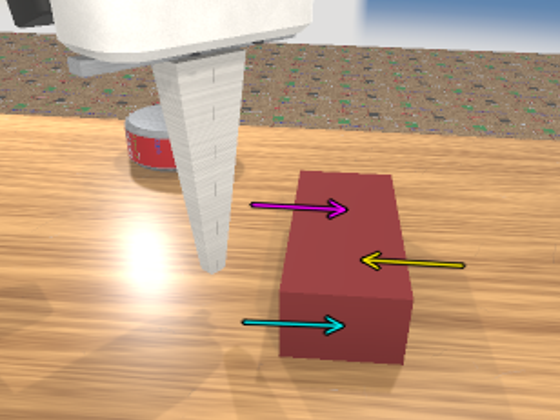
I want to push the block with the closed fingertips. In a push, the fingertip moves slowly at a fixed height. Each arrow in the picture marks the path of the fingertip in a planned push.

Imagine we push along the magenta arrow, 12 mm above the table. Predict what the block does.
It slides, and turns clockwise by about 20° (seen from above).

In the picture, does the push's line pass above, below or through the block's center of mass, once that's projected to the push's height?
Above it

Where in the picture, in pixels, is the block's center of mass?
(343, 252)

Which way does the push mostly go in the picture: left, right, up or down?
right

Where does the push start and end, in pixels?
From (252, 204) to (344, 209)
